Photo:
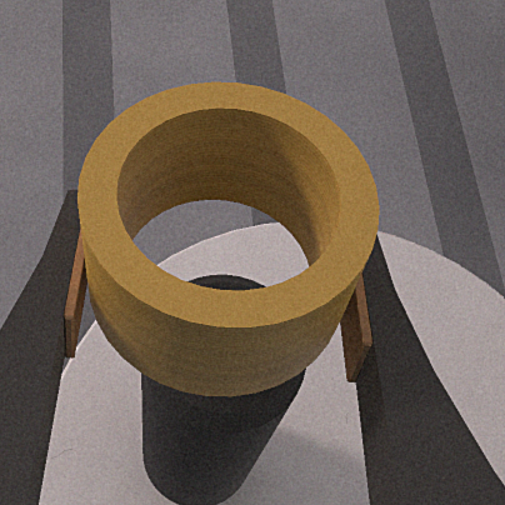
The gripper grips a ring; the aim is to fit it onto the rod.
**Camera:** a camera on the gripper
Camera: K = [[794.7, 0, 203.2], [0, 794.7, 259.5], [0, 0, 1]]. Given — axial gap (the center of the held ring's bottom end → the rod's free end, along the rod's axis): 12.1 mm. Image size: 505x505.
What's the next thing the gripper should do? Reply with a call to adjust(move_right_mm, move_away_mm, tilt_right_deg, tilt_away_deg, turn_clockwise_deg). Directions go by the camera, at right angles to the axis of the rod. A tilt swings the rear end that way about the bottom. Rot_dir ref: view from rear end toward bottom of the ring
adjust(2.9, -3.5, 1, -6, 0)
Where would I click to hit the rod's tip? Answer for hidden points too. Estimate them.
[225, 345]
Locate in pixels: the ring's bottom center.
[217, 277]
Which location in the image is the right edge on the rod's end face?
[293, 360]
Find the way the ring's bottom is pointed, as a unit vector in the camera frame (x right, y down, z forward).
[-0.06, 0.52, 0.85]
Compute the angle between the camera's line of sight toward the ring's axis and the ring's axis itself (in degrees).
31 deg
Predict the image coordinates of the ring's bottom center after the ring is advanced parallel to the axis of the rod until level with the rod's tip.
[209, 315]
